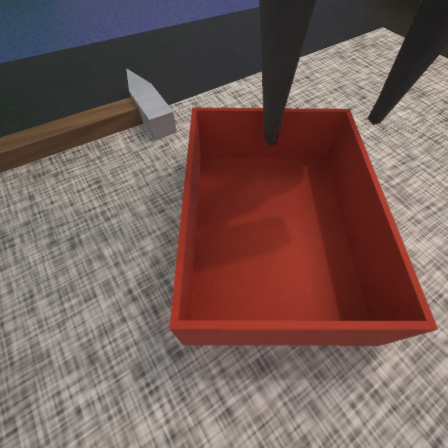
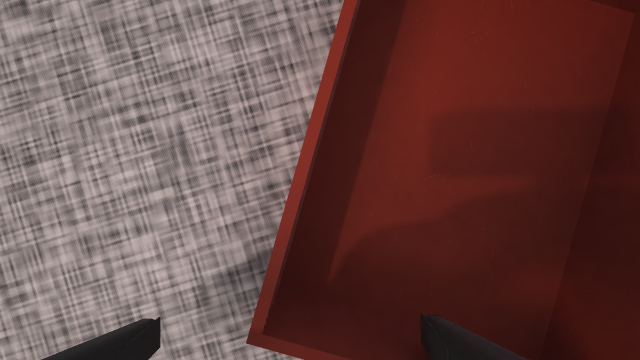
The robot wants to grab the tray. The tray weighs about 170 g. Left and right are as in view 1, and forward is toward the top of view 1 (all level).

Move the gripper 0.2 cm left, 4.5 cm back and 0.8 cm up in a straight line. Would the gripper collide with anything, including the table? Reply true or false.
false
